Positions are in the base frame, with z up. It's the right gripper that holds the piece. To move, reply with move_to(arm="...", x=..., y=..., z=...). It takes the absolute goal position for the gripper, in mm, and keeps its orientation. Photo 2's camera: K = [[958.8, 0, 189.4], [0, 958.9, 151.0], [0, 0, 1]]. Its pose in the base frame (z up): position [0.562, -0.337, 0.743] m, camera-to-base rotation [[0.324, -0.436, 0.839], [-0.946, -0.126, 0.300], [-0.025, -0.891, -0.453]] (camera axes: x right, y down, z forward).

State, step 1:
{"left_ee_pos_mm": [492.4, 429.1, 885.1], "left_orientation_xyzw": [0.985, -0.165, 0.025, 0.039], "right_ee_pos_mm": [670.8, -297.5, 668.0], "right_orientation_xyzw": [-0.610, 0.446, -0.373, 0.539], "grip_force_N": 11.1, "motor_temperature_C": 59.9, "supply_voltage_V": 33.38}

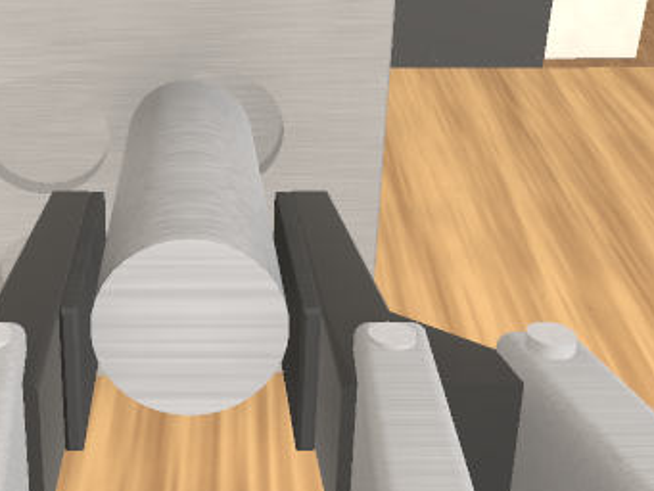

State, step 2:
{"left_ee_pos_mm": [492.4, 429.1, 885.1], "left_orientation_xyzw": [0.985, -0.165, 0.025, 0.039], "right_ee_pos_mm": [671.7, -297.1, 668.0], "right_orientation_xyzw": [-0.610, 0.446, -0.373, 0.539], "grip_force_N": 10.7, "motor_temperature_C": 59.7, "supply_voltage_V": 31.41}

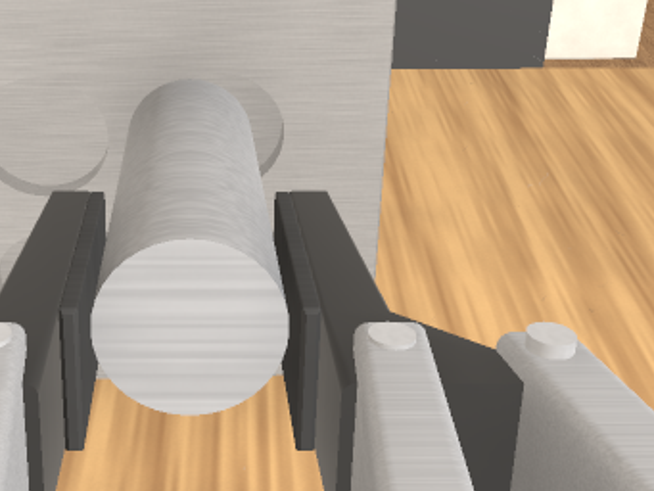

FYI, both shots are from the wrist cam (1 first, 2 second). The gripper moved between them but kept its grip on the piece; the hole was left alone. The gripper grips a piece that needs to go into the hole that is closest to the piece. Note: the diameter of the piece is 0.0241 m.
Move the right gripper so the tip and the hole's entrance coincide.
move_to(arm="right", x=675.2, y=-301.6, z=667.9)
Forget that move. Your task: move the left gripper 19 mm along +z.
move_to(arm="left", x=492.4, y=429.1, z=904.1)
